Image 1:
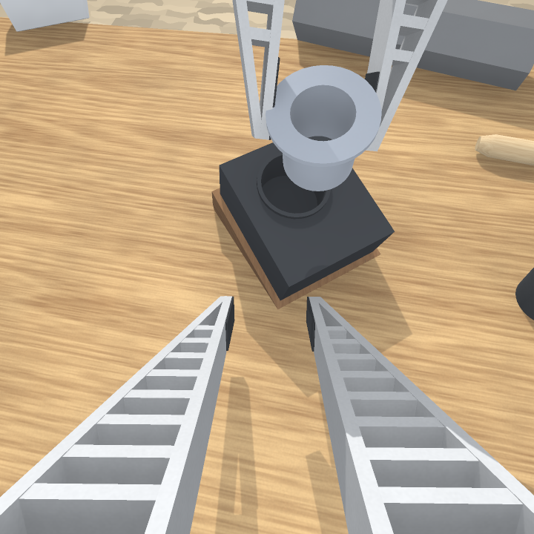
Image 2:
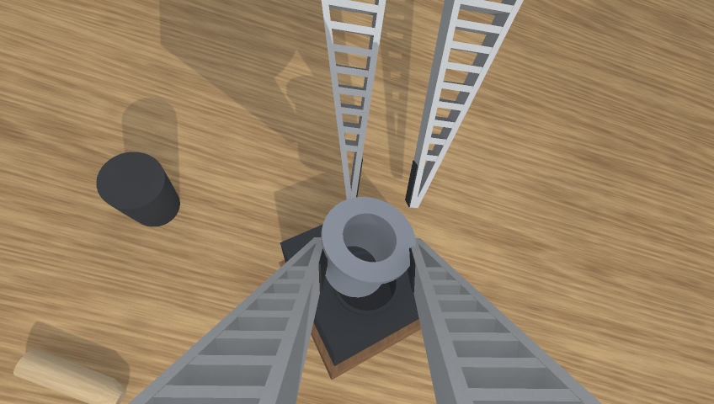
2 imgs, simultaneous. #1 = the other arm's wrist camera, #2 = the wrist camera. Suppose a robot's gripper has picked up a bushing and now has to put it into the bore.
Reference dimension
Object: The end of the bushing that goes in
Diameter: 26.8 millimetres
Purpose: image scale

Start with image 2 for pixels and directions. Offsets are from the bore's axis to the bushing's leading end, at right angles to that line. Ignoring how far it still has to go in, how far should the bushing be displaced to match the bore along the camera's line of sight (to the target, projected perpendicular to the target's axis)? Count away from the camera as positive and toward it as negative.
+1.6 mm
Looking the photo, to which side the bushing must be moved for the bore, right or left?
Right
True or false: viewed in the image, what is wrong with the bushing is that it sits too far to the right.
False
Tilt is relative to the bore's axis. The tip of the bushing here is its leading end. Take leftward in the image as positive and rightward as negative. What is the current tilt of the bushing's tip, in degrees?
9°
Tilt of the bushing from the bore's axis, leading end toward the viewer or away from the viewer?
toward
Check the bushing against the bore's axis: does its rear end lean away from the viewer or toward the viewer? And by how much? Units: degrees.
away, 2°
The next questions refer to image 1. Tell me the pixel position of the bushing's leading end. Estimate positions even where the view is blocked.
(317, 159)
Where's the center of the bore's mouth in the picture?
(294, 182)
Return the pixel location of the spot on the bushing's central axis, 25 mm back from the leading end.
(322, 117)
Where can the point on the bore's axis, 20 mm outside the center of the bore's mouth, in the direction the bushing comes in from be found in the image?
(303, 156)
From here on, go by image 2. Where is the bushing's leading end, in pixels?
(354, 267)
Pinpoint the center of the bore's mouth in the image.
(366, 281)
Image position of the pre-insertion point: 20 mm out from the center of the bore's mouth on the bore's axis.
(369, 263)
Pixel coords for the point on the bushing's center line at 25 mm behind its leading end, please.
(368, 239)
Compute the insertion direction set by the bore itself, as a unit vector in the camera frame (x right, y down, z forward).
[-0.06, 0.54, 0.84]
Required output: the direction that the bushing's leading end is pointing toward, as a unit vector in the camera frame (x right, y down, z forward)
[-0.23, 0.54, 0.81]
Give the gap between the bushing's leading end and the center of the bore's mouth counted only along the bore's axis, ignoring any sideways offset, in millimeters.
17.1 mm
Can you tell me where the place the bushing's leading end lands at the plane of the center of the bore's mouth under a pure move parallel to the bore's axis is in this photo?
(353, 282)
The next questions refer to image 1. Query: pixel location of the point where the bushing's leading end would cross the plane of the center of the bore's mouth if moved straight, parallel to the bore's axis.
(308, 181)
